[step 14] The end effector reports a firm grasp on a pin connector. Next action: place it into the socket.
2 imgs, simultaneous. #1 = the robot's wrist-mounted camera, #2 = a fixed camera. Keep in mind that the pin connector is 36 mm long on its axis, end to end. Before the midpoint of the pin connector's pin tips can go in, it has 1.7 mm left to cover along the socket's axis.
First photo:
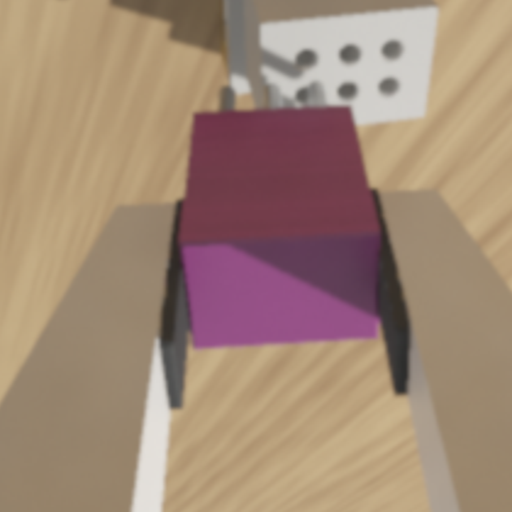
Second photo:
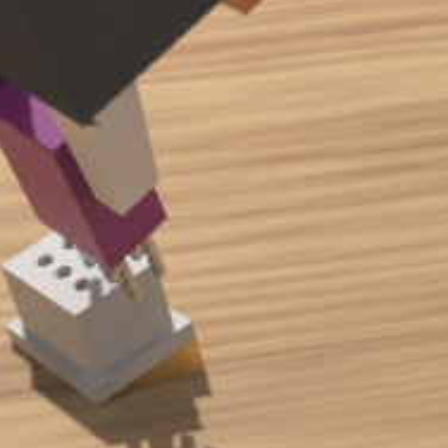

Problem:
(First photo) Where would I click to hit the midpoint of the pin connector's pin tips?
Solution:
(272, 111)
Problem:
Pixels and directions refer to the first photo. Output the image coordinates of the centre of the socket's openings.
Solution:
(348, 73)
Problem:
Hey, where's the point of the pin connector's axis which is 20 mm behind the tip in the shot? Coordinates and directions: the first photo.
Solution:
(277, 197)
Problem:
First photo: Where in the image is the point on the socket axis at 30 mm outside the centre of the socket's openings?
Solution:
(424, 250)
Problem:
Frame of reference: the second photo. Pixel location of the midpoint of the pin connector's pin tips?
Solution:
(124, 267)
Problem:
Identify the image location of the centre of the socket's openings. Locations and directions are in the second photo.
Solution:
(76, 263)
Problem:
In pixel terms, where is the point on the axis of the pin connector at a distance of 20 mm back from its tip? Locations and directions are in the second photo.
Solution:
(83, 180)
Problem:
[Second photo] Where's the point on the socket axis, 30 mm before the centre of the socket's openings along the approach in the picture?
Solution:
(22, 96)
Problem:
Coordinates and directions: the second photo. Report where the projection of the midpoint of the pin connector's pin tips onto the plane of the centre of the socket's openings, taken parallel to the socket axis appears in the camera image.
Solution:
(127, 275)
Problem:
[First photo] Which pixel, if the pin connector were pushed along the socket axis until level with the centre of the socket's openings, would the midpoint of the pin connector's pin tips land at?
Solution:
(270, 102)
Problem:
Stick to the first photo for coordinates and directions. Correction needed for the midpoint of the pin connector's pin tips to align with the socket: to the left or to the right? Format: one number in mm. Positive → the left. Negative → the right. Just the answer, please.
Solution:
-9.7
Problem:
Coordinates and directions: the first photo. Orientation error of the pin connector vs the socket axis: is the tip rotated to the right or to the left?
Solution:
right
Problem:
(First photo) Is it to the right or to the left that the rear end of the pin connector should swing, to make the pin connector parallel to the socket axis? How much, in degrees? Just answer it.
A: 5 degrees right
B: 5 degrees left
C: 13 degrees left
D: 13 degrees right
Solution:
A
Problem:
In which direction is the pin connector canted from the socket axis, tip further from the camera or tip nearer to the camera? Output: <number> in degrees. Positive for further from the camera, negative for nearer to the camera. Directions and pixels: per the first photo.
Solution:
+14
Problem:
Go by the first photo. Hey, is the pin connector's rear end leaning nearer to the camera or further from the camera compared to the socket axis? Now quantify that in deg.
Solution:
14 degrees nearer
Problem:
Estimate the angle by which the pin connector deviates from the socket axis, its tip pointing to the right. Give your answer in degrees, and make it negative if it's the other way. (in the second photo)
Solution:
+6
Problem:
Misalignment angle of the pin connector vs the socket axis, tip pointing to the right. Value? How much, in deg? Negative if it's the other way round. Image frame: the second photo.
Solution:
+6
